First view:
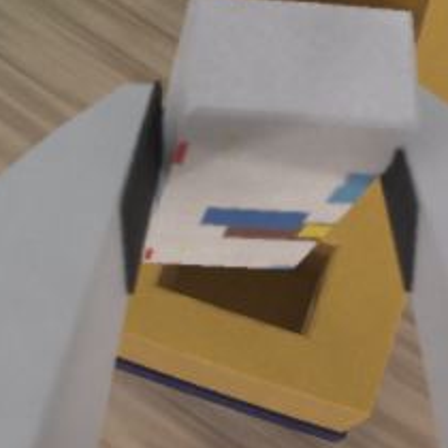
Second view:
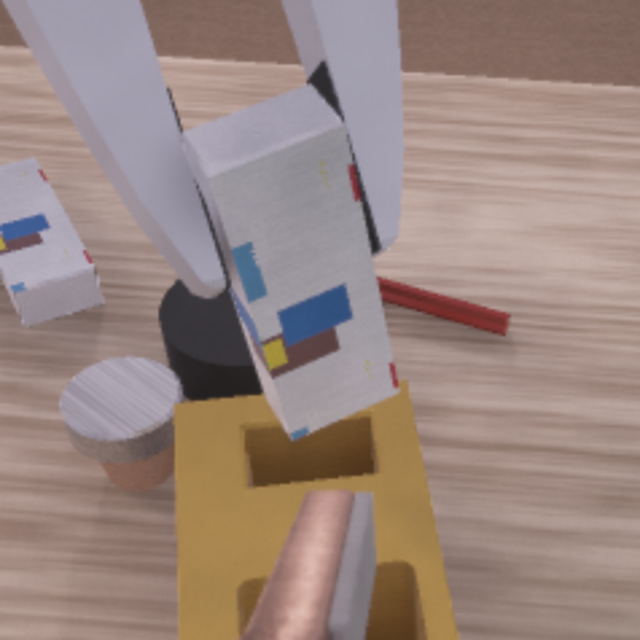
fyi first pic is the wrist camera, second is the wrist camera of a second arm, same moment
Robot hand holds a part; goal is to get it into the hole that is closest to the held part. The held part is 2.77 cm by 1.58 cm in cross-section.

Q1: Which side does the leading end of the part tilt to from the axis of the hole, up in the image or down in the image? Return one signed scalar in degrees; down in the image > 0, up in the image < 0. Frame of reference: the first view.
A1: -1
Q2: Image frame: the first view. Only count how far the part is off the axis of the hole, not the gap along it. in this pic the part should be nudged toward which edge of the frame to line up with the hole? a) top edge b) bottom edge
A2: b
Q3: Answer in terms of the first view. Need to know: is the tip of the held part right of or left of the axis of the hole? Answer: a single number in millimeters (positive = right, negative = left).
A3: -6.0
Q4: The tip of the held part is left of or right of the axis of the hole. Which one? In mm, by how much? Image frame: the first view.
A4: left, 6.0 mm
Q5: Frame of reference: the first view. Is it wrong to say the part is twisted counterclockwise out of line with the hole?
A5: No
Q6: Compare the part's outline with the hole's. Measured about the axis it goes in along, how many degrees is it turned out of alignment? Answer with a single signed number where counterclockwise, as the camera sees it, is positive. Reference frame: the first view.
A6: +18 degrees
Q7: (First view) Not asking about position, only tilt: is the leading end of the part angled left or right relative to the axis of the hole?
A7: left
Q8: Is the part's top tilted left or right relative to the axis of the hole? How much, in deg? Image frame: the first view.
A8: right, 7°
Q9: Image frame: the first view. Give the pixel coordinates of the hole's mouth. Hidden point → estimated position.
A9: [246, 265]
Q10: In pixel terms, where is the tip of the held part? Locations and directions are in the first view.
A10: [218, 225]
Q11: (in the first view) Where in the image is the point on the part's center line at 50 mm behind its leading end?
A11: [269, 129]
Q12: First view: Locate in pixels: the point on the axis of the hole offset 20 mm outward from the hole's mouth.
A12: [251, 238]
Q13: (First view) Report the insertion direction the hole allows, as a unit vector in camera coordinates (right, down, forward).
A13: [-0.01, 0.45, 0.89]
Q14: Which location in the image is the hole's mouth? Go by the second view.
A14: [310, 448]
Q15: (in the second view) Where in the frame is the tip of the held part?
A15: [333, 397]
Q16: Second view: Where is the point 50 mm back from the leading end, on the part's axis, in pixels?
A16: [287, 227]
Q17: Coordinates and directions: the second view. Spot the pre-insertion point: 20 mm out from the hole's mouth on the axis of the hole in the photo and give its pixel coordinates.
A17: [303, 388]
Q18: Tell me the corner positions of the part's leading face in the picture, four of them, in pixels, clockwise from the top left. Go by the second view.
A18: [271, 401], [370, 358], [395, 394], [294, 439]
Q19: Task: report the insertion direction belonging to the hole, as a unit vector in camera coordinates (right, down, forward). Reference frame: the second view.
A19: [-0.02, 0.64, 0.77]
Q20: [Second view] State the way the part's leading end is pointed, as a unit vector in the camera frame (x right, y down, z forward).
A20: [0.09, 0.60, 0.80]
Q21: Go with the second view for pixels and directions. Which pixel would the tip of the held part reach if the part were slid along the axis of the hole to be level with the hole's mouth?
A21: [338, 448]
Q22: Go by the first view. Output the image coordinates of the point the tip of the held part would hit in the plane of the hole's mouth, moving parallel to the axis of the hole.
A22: [216, 249]
